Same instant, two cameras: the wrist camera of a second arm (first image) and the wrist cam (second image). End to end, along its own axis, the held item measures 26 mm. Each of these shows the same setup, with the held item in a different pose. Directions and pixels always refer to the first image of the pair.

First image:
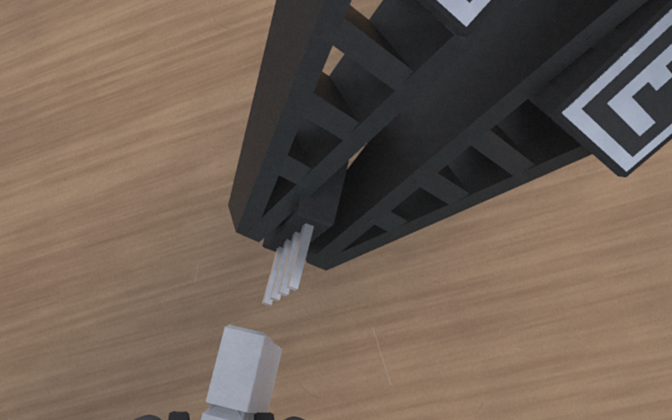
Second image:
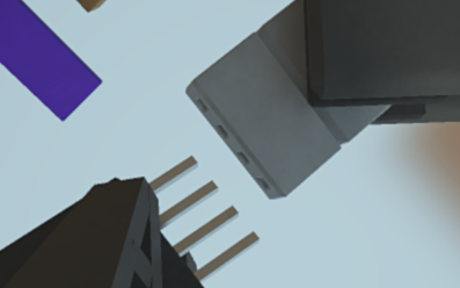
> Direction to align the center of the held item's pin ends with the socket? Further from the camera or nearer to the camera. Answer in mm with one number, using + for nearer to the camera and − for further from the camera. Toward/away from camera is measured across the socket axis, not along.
-3.9

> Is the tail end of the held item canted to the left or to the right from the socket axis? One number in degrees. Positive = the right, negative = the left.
+2

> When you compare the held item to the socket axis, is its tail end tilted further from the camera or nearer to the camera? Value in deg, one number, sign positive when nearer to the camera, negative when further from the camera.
-6
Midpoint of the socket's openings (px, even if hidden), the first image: (256, 336)
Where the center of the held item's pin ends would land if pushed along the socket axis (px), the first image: (269, 336)

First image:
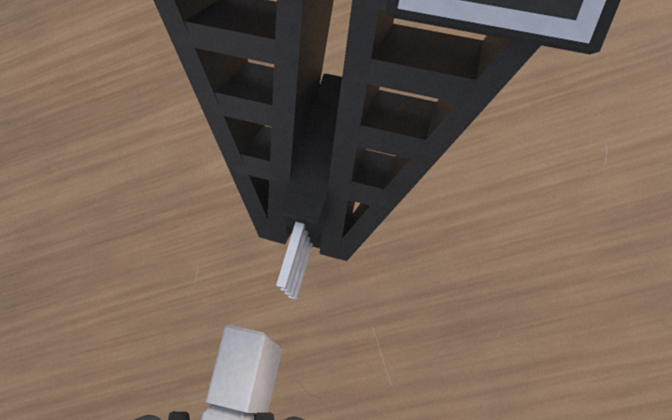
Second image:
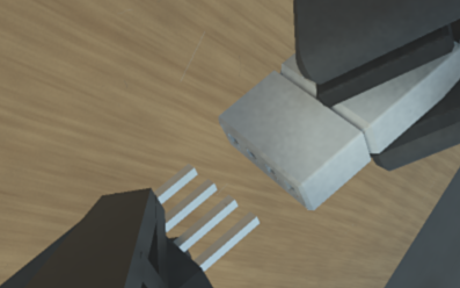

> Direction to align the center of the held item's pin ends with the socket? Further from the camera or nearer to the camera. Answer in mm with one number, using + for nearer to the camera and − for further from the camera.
-2.4

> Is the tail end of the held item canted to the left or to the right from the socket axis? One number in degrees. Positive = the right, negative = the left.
+4

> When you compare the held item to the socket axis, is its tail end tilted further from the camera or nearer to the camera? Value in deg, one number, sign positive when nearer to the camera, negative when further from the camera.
+4
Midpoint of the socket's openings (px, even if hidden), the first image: (256, 336)
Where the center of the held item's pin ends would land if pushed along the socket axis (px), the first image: (276, 339)
